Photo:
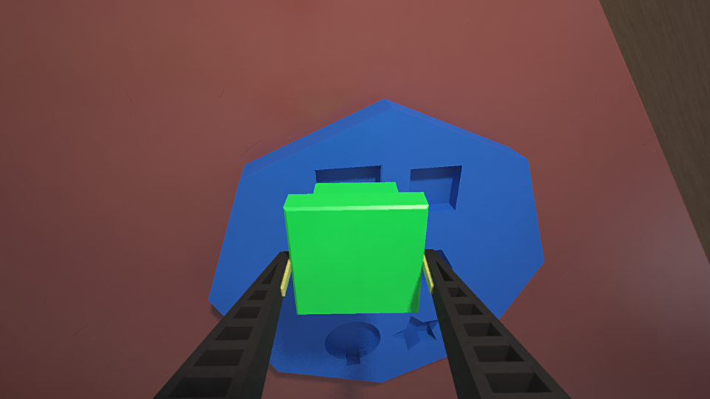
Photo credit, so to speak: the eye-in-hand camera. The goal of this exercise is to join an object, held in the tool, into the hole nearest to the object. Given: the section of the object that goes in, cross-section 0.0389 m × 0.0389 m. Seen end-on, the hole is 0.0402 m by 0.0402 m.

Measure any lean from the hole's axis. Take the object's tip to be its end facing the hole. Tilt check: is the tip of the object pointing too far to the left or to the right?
right

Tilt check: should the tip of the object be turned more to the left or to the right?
left

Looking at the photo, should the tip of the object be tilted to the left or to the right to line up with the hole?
To the left.

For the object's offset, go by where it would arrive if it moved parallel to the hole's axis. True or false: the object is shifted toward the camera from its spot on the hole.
True

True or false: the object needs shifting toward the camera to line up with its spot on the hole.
False

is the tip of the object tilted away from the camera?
yes

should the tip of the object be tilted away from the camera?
no

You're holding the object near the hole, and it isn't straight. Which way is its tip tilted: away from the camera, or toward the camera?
away
